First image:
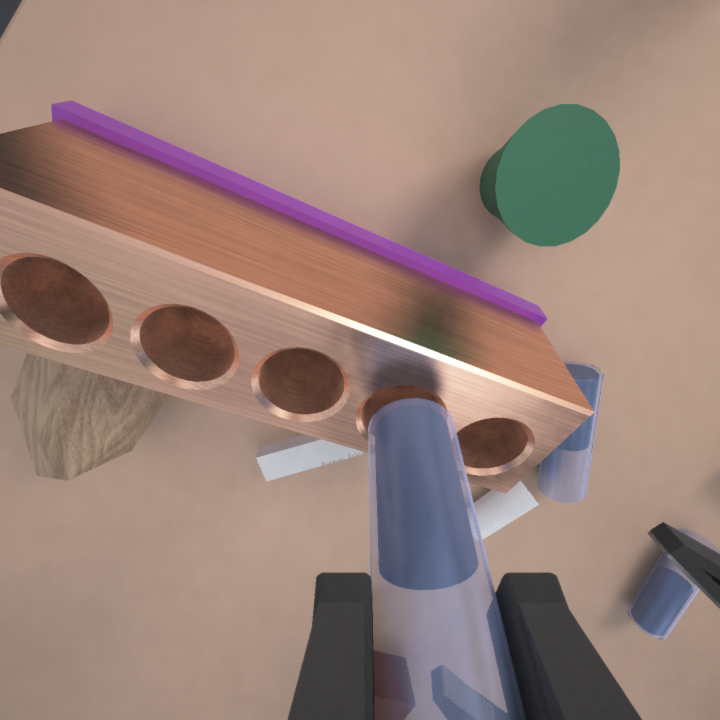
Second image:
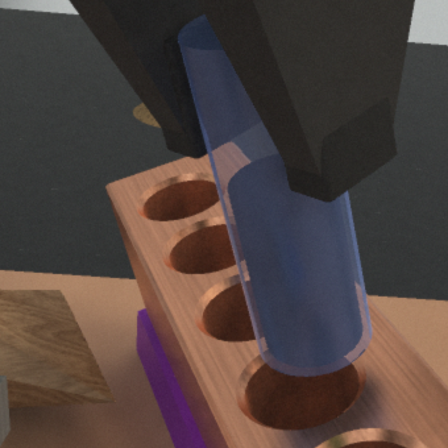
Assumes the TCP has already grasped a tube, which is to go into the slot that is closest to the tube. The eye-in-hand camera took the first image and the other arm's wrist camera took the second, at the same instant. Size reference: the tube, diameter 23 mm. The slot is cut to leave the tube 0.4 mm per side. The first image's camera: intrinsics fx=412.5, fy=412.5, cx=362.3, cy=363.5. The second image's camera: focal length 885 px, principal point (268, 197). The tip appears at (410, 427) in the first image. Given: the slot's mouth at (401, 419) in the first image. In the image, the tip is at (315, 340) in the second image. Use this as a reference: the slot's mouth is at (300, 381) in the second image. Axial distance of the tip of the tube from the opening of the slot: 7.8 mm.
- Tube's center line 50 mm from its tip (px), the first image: (436, 636)
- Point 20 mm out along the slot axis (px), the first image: (407, 476)
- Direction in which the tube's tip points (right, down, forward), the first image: [0.00, -0.61, 0.79]
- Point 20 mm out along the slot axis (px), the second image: (281, 303)
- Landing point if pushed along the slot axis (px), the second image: (322, 370)
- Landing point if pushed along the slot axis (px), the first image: (408, 407)
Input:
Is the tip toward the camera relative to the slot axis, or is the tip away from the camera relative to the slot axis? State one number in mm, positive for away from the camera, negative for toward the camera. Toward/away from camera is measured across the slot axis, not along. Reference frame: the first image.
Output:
-5
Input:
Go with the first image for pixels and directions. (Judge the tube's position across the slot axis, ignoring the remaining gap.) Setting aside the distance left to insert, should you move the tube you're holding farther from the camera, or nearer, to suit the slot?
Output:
Farther
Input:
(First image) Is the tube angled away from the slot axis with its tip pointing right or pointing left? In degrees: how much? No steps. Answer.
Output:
0.0°
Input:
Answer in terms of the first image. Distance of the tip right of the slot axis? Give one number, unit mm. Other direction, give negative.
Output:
2
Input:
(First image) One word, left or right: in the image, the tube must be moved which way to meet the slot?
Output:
left
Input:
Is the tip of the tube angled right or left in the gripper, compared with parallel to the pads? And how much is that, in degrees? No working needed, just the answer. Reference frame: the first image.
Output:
0.0°
